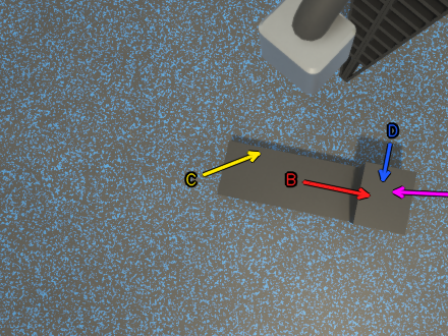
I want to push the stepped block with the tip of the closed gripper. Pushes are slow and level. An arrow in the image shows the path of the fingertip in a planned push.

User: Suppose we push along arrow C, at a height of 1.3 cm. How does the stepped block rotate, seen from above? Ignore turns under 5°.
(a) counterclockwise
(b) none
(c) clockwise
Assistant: c
